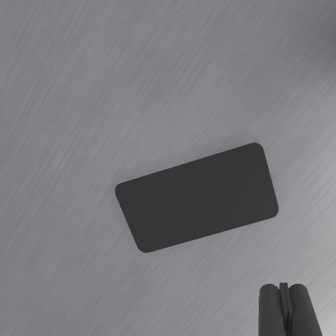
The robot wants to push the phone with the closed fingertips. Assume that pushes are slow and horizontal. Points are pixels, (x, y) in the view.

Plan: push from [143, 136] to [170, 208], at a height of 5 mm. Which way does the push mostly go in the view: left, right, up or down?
down

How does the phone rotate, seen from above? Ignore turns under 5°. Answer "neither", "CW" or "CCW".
CCW
